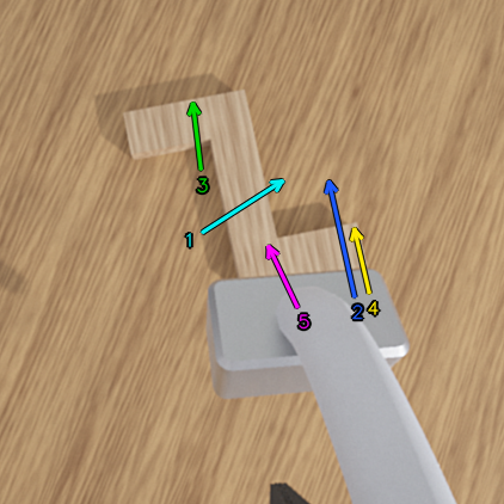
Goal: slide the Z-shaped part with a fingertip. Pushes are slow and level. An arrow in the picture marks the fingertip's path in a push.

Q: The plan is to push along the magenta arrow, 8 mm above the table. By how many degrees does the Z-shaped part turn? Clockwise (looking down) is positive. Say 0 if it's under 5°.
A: 0
